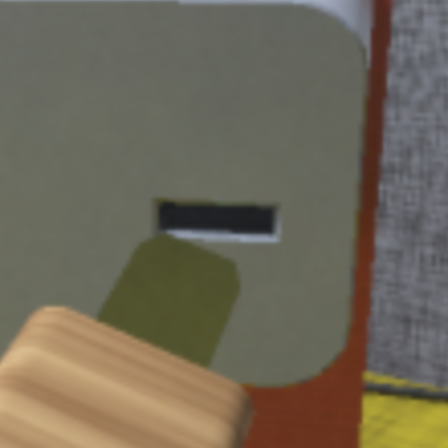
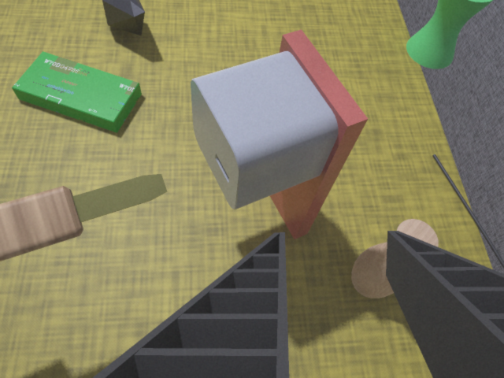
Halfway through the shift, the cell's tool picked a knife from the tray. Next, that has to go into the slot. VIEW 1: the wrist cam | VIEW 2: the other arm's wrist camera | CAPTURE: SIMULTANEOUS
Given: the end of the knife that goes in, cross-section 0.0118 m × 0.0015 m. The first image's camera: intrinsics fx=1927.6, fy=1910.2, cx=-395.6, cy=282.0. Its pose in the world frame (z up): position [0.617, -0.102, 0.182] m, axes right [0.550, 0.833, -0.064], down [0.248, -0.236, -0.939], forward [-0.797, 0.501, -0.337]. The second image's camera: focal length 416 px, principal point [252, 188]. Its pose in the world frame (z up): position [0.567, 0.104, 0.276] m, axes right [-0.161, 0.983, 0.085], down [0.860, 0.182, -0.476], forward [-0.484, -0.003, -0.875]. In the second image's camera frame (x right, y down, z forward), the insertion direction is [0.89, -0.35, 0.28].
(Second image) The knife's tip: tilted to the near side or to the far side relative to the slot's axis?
Near side
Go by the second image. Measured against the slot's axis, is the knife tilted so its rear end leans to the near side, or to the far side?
Far side
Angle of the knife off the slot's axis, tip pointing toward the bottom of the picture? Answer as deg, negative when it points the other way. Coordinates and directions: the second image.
3.2
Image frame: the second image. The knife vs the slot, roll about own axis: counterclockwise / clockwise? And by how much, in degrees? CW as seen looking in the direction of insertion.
20.8 deg clockwise
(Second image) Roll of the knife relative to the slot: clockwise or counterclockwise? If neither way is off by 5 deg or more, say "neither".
Clockwise
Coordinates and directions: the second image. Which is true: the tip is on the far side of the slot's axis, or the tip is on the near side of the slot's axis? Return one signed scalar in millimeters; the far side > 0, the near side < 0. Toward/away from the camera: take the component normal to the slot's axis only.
-5
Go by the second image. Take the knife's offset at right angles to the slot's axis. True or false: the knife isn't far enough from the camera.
True
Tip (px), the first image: [197, 249]
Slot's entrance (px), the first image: [215, 220]
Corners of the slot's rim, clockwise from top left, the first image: [159, 203], [275, 209], [273, 237], [158, 231]
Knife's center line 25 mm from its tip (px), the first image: [159, 326]
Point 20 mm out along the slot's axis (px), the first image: [202, 272]
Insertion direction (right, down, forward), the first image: [0.36, -0.34, 0.87]
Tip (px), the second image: [164, 182]
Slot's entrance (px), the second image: [222, 167]
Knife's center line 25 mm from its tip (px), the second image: [109, 199]
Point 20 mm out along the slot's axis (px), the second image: [183, 182]
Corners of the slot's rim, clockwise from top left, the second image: [216, 154], [228, 177], [227, 181], [216, 158]
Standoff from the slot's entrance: 29 mm
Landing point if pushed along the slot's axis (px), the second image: [222, 161]
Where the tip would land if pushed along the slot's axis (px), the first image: [218, 175]
